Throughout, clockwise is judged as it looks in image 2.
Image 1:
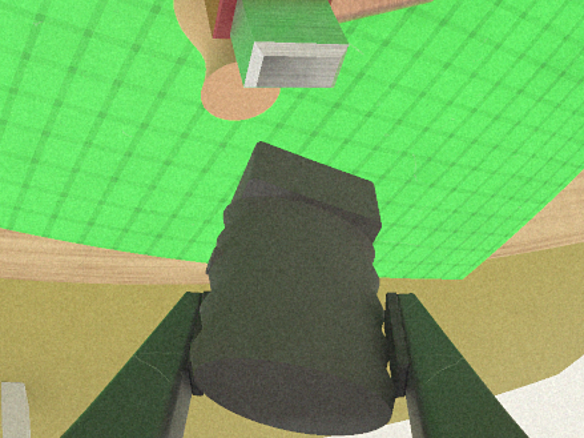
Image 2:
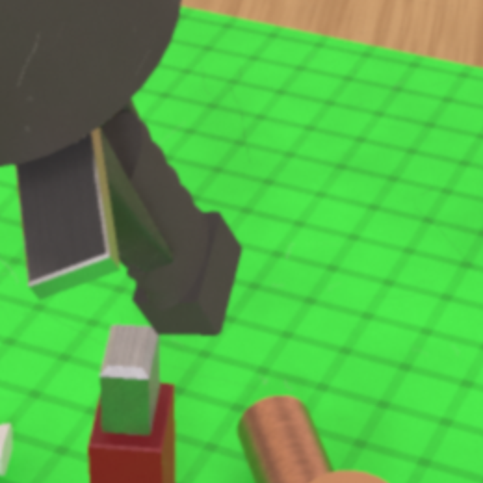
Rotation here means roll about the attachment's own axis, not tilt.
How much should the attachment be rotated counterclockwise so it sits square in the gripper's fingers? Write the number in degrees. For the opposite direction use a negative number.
23

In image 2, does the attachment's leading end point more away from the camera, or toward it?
Away
